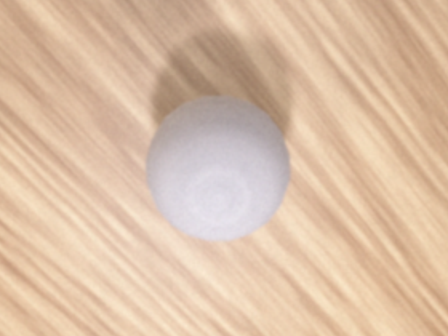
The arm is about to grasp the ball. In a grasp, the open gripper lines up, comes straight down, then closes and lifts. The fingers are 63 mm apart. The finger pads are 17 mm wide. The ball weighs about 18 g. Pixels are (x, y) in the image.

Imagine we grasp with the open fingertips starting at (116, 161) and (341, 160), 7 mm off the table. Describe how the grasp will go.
It's held firmly, and lifts cleanly.
